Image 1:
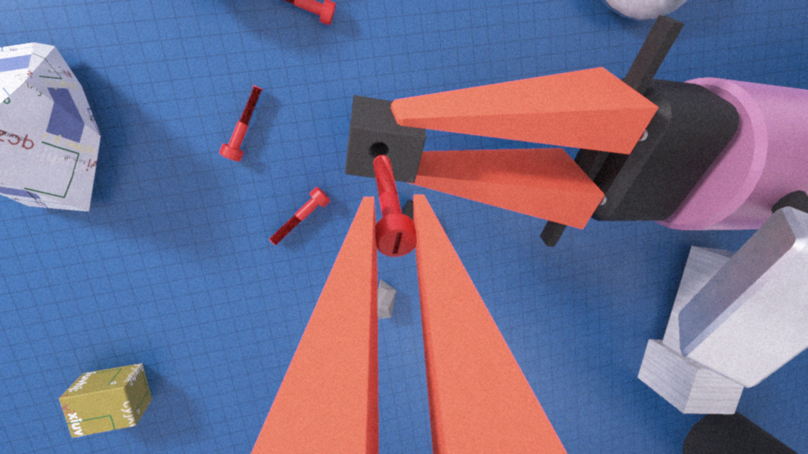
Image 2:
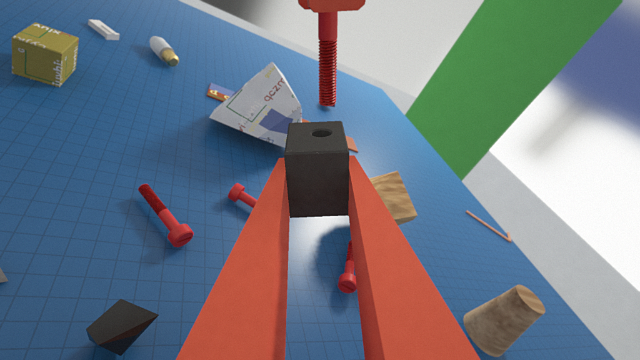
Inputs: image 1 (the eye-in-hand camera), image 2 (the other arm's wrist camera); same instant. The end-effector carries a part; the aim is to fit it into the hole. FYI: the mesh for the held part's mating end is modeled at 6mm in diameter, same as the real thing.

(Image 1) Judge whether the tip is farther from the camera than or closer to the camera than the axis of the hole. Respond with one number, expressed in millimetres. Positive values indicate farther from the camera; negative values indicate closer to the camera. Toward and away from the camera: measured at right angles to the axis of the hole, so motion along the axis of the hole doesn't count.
-2.3

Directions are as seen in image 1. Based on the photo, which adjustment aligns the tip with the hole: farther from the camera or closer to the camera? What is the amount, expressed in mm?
Farther, 2.3 mm

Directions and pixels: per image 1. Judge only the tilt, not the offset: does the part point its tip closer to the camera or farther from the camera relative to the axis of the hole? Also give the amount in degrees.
Farther, 0.3°

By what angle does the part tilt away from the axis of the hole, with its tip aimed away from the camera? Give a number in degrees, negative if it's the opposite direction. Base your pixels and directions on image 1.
0.3

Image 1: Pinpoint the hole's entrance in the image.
(379, 151)

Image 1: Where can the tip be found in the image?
(381, 162)

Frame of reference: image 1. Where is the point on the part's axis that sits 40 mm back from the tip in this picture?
(396, 241)

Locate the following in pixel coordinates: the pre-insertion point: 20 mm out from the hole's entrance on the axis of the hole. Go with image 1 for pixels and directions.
(379, 183)

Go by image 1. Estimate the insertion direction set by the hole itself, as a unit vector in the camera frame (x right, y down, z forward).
[-0.05, -0.66, 0.75]

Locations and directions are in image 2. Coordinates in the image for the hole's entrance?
(321, 132)

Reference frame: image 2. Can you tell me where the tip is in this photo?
(327, 102)

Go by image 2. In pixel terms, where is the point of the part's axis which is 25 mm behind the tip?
(327, 23)

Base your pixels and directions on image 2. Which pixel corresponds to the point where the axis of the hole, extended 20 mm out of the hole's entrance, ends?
(319, 75)

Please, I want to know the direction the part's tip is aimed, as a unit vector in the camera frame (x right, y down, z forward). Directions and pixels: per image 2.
[0.01, 0.81, 0.59]

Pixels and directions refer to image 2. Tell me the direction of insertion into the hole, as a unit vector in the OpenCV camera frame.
[0.03, 0.86, 0.51]

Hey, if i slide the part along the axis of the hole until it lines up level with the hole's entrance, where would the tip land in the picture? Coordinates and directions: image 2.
(328, 132)

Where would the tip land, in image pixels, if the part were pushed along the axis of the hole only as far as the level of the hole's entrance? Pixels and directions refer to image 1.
(381, 145)
